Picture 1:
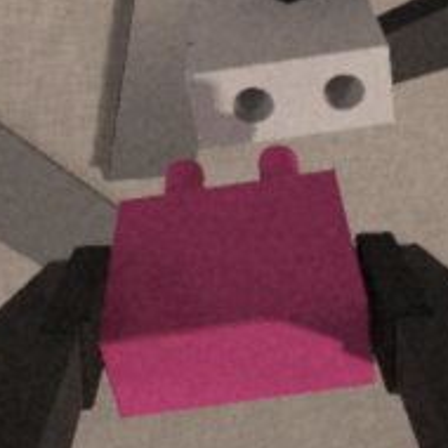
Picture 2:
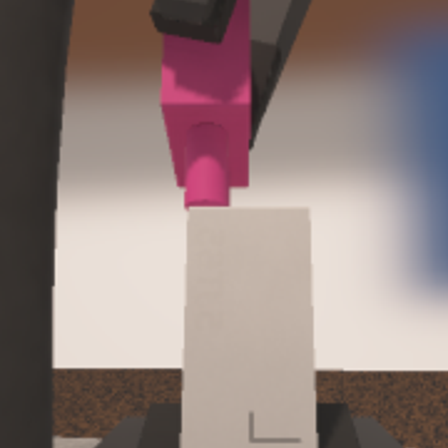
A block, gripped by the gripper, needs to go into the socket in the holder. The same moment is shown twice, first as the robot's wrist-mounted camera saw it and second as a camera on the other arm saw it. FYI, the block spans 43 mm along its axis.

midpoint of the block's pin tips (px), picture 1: (231, 166)
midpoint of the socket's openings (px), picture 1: (298, 99)
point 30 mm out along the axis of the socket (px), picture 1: (317, 204)
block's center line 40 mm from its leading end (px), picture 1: (239, 348)
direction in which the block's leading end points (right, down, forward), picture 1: [-0.03, -0.42, 0.91]
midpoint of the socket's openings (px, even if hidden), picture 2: (247, 247)
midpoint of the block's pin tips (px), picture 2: (208, 228)
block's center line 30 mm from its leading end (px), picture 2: (210, 71)
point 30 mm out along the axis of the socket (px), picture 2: (247, 72)
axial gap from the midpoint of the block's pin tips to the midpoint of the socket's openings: 7.9 mm
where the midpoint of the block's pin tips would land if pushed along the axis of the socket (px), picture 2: (207, 273)
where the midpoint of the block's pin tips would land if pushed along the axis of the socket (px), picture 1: (230, 140)
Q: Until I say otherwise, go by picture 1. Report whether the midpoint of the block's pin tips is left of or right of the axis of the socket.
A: left
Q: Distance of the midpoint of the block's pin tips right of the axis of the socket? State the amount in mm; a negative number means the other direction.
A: -13.0
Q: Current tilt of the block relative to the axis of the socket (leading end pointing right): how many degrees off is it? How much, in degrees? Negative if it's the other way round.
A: -0.4
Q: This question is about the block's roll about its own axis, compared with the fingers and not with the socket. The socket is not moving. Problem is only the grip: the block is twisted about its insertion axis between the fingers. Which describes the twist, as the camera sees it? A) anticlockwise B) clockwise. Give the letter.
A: A
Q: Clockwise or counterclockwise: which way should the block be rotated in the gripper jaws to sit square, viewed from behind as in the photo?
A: Clockwise
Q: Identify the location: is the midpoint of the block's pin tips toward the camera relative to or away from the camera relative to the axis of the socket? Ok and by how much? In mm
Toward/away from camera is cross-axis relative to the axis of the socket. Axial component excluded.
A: away, 7.3 mm
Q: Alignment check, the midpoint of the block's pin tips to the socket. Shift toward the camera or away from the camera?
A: toward
